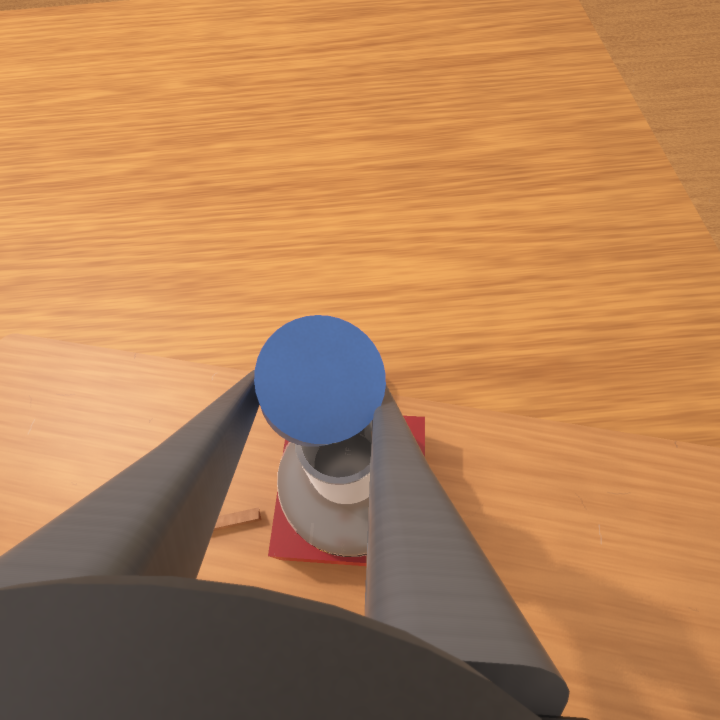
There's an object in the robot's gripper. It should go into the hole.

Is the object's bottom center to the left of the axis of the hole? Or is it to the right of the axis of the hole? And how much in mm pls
8.2 mm left

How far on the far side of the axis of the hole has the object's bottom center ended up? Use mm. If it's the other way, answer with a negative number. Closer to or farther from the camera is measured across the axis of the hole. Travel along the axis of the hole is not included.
3.8

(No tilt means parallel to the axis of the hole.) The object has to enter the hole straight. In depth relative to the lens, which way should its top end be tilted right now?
Away from the lens

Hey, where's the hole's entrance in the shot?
(340, 437)

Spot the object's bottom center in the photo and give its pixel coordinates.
(306, 404)

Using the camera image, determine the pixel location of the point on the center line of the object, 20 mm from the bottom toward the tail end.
(312, 394)

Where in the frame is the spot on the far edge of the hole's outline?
(328, 402)

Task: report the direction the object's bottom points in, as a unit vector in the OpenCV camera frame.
[-0.20, 0.25, 0.95]

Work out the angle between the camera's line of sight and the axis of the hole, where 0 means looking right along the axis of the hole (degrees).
18

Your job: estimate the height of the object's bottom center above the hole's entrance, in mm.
33.9

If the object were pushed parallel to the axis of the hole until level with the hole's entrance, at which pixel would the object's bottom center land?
(318, 435)

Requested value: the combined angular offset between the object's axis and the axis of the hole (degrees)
18
